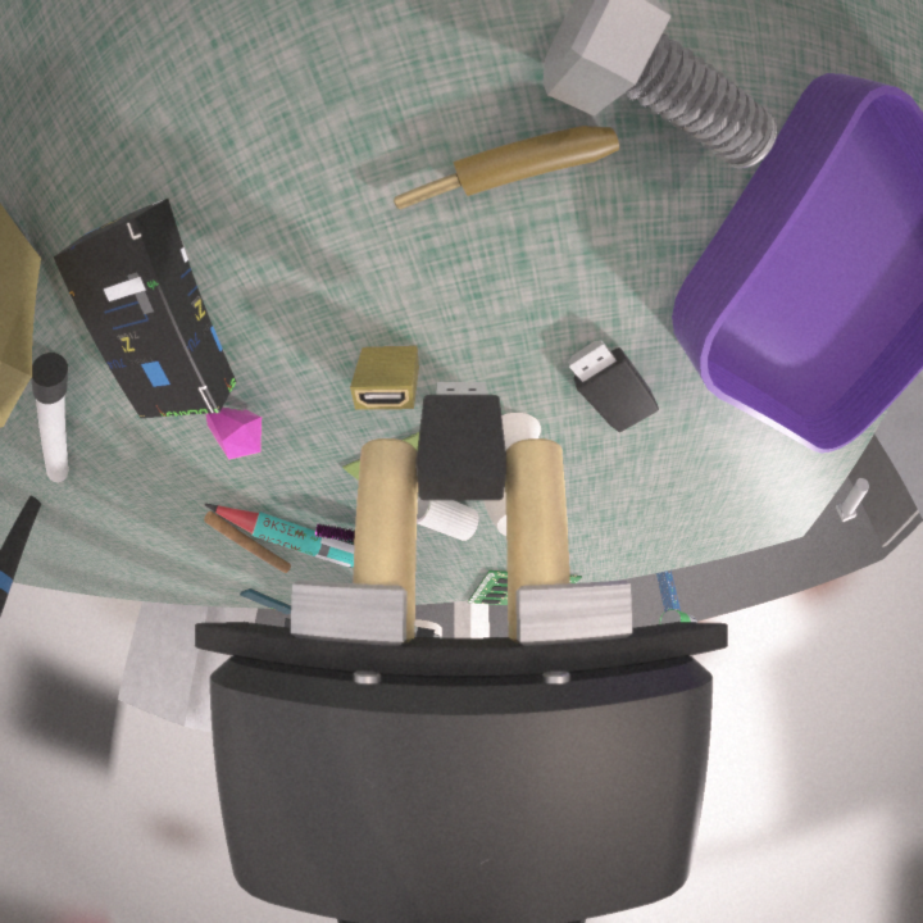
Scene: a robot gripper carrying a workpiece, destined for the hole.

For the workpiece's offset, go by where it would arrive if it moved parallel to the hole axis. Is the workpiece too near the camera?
Yes
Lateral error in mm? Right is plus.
23.4 mm
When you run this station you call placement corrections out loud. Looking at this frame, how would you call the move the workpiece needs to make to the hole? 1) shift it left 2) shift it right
1
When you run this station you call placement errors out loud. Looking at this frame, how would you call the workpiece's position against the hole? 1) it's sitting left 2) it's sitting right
2
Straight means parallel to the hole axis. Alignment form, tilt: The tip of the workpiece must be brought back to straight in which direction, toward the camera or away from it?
The tip must be brought back 6° toward the camera.
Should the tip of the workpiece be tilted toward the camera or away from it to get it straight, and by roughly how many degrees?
Toward the camera, 6°
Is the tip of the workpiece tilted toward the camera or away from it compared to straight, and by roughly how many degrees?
Away from the camera, 6°
